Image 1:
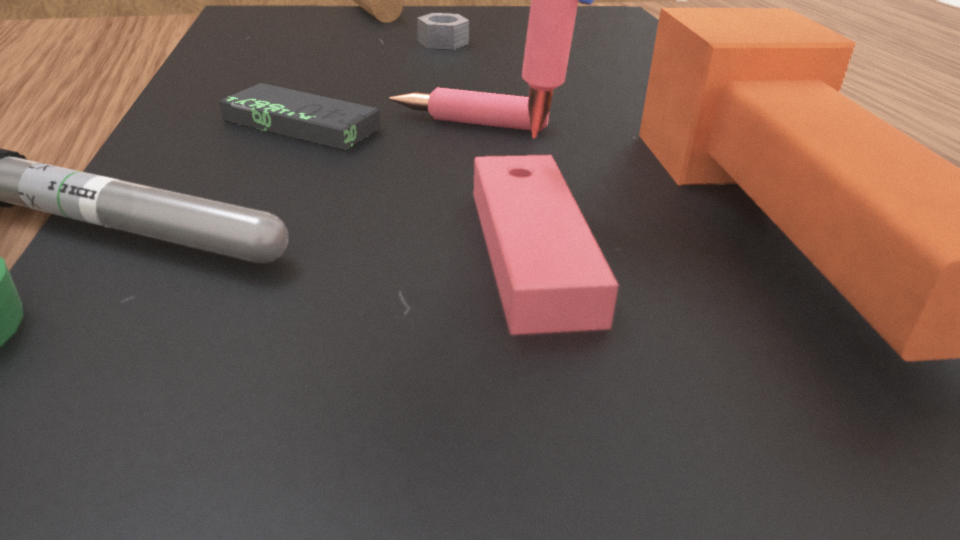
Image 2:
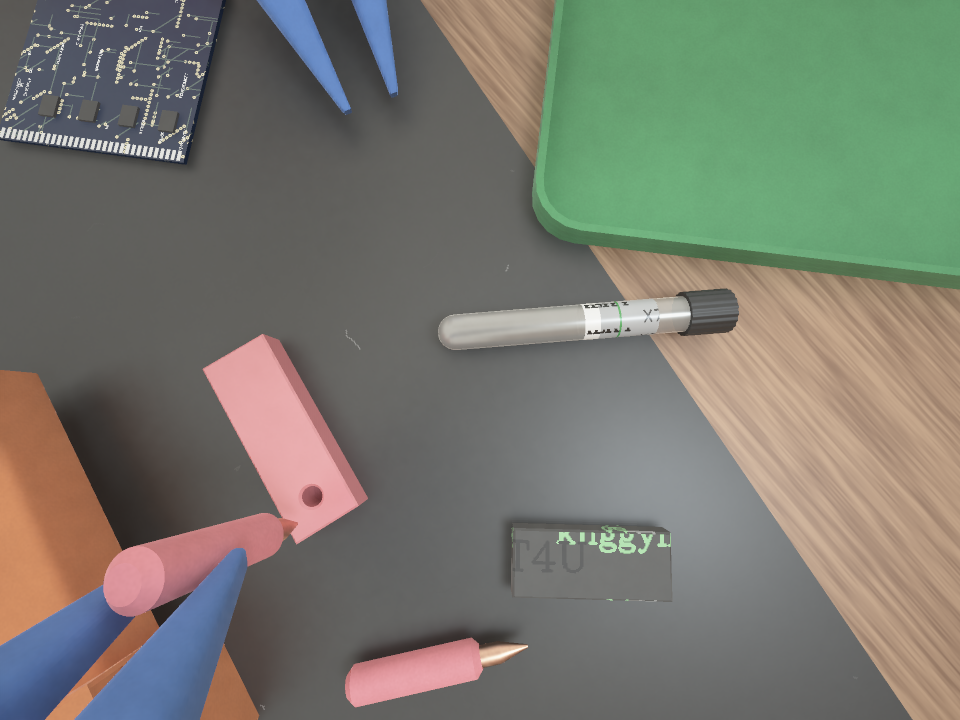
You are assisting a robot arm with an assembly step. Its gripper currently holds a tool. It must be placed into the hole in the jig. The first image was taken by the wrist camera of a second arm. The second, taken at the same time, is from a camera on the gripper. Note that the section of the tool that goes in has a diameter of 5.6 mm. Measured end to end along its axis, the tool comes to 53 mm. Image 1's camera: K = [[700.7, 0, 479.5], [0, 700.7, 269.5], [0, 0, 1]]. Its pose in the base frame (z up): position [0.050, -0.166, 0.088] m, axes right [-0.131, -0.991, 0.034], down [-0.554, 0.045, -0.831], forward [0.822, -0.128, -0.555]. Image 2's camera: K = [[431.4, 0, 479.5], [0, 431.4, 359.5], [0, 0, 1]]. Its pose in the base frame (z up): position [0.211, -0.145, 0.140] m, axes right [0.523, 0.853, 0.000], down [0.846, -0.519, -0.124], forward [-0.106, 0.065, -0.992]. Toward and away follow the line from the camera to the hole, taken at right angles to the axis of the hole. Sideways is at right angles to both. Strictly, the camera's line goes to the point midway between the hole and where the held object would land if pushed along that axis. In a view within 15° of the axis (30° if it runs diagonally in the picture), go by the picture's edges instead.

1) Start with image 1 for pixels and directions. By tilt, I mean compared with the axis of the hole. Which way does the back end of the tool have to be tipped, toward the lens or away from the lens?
Away from the lens
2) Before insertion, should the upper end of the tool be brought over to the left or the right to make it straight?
left
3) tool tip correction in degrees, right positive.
3
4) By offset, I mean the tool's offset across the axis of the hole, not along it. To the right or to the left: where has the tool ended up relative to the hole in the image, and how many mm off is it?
To the right, 3 mm
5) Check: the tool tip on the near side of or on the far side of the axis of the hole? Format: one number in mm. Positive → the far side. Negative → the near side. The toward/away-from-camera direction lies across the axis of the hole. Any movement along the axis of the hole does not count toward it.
5
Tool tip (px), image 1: (534, 137)
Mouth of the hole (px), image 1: (520, 170)
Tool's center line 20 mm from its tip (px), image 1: (545, 60)
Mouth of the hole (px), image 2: (311, 496)
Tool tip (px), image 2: (296, 523)
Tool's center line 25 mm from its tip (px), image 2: (238, 544)
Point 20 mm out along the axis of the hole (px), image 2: (279, 512)
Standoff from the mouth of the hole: 7 mm
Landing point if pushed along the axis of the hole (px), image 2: (306, 517)
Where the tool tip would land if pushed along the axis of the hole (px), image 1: (532, 162)
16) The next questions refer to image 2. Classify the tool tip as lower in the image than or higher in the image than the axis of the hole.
Lower
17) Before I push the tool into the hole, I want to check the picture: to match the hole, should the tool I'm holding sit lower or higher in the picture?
higher
